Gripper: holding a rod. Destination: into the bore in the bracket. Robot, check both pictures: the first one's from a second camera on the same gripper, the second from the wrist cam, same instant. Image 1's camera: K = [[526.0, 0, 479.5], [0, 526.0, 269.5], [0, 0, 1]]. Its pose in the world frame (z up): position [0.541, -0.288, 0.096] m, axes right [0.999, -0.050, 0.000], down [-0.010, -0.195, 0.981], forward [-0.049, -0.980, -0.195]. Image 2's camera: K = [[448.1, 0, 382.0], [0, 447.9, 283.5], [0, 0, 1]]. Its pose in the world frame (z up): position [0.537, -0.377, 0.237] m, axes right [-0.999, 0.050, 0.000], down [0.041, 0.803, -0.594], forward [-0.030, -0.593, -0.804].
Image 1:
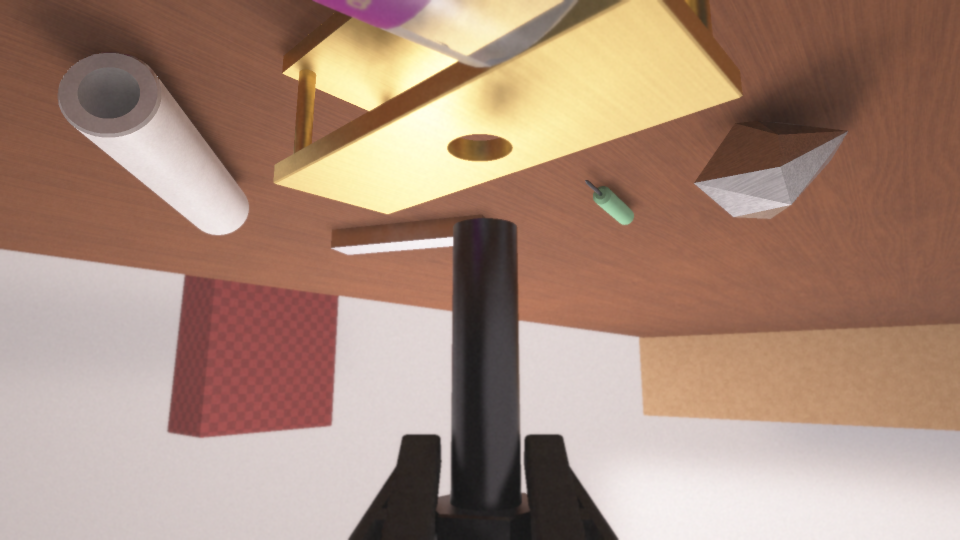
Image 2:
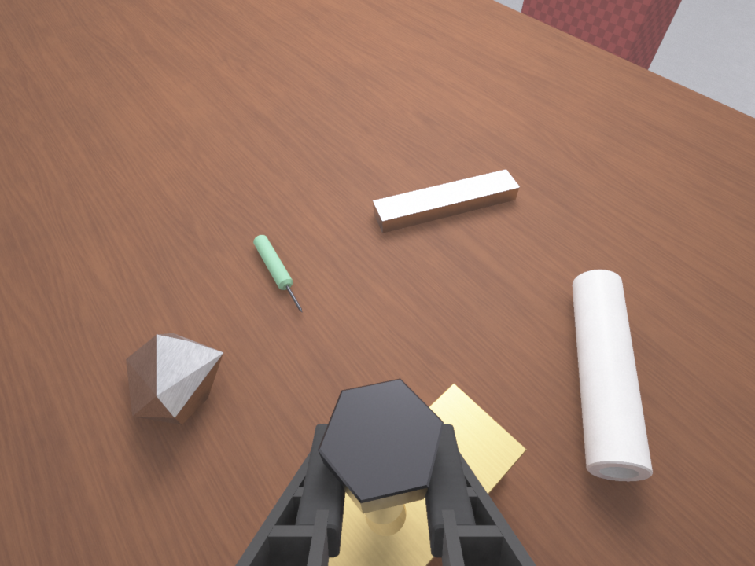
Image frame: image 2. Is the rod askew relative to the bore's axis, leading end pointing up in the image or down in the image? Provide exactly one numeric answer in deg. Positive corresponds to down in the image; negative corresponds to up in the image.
-0.9
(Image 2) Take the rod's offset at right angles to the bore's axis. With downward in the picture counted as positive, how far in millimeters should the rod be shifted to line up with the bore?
+0.8 mm
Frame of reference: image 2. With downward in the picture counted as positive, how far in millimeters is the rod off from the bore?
-0.8 mm
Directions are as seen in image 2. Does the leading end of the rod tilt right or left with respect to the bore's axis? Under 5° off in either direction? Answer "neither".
neither
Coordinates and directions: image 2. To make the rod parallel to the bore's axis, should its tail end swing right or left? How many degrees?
0.0°
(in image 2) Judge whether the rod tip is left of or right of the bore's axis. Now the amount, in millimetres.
left, 1.3 mm
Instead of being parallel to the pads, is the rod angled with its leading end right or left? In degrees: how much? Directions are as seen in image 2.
right, 0.1°
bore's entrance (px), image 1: (479, 148)
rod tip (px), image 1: (485, 227)
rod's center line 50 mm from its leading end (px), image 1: (485, 444)
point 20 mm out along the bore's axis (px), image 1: (479, 226)
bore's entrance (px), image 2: (385, 512)
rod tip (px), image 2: (382, 500)
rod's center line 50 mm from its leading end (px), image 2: (382, 464)
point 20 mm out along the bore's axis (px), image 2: (385, 502)
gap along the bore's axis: 20.1 mm
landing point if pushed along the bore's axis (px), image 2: (382, 510)
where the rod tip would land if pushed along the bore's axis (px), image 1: (484, 149)
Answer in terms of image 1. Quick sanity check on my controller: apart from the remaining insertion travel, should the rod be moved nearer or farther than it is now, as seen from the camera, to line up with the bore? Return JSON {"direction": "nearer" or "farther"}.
{"direction": "nearer"}
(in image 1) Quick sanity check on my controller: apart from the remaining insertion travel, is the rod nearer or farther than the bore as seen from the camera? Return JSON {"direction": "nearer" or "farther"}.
{"direction": "farther"}
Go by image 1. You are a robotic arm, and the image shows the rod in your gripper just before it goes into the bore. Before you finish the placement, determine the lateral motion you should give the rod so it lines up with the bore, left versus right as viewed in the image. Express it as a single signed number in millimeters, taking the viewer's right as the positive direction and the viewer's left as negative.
-1.2 mm
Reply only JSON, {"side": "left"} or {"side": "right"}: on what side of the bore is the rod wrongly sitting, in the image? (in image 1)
{"side": "right"}
